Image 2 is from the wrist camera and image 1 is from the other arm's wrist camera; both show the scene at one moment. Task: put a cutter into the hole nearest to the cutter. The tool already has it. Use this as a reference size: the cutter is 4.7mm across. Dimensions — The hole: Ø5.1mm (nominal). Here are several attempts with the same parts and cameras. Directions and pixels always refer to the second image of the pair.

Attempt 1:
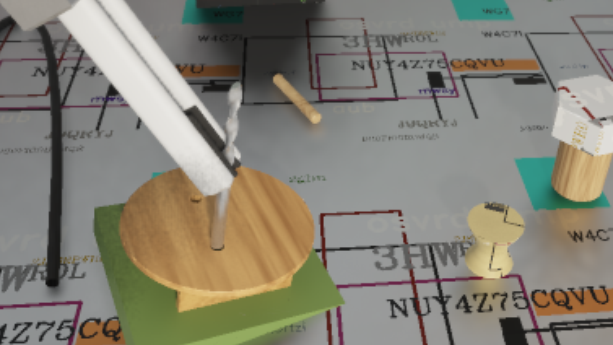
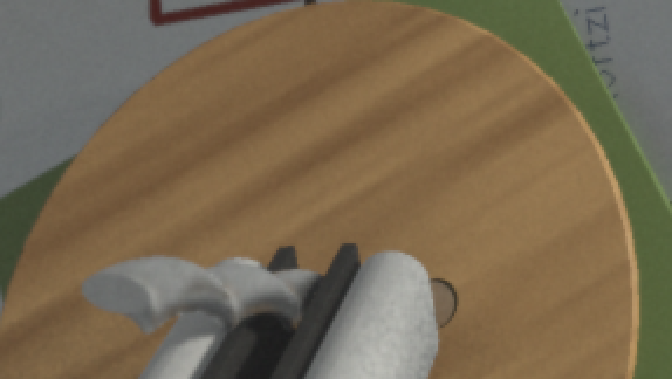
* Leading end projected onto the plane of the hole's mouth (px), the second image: [434, 305]

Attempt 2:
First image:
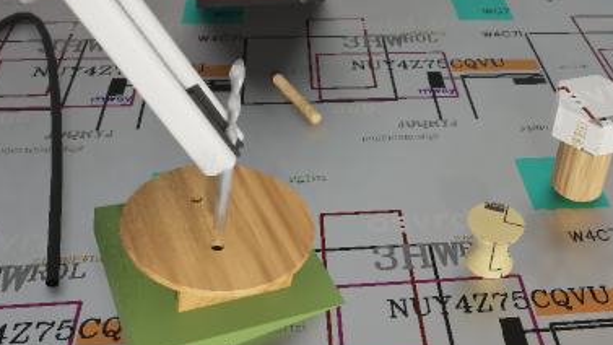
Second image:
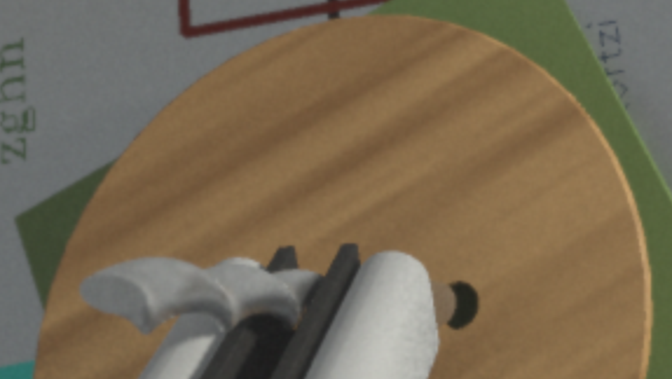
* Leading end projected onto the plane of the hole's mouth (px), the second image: [456, 306]

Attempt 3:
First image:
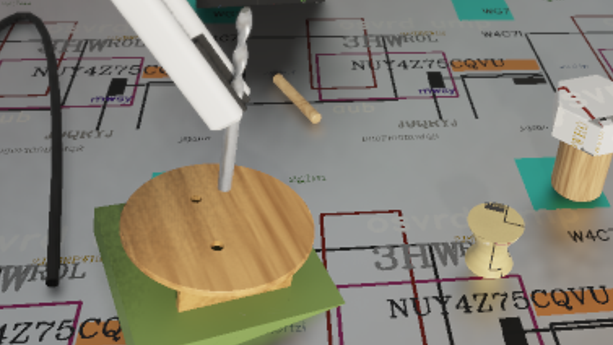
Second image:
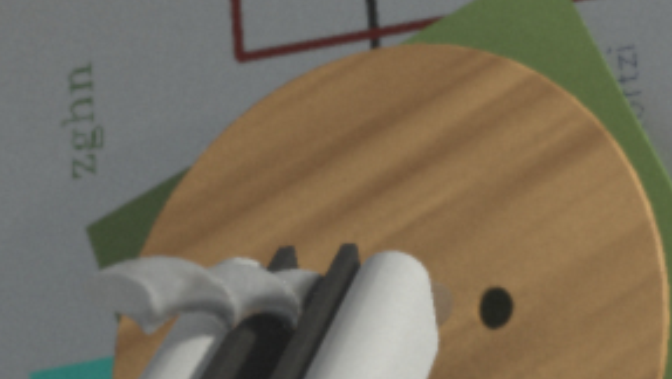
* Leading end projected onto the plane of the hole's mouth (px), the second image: [493, 308]

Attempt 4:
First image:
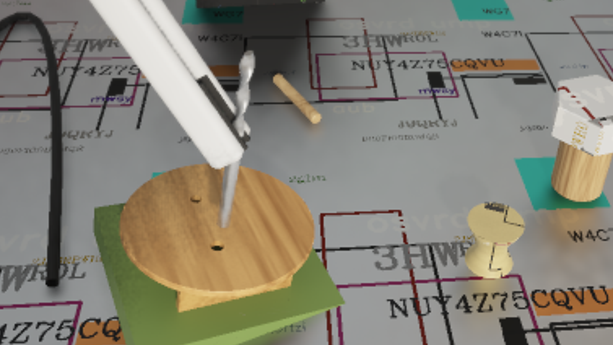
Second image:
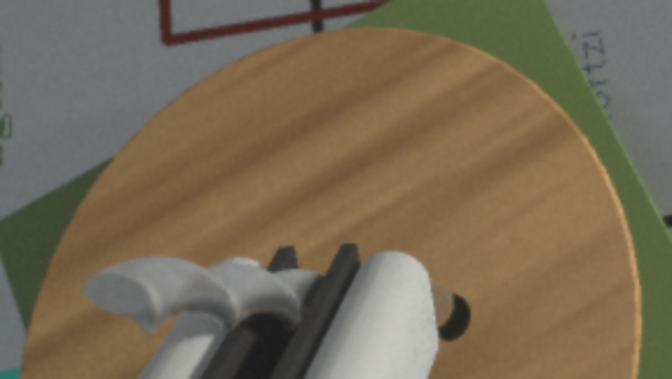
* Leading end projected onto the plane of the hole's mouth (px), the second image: [455, 305]

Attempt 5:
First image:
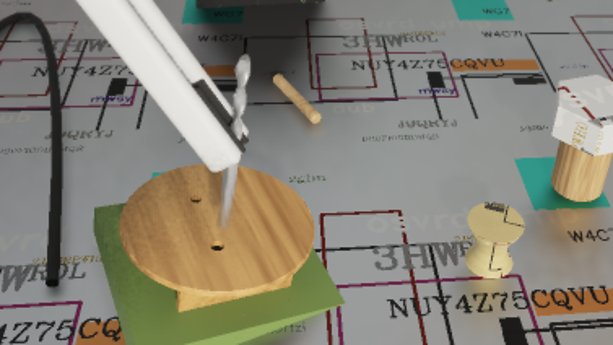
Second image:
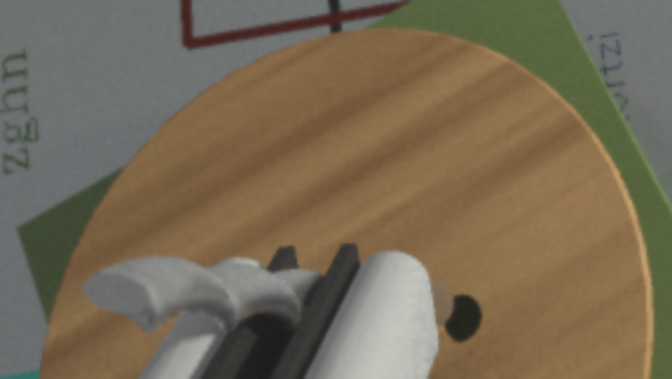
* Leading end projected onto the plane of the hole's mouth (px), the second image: [457, 306]

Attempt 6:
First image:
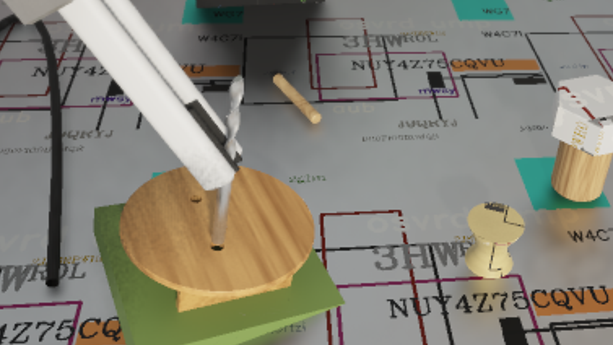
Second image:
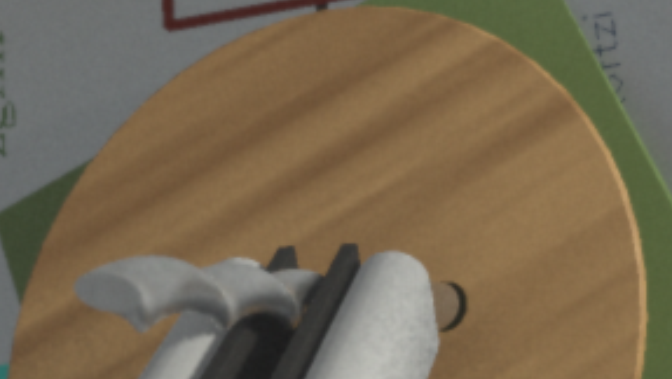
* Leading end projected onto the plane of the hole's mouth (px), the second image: [444, 306]
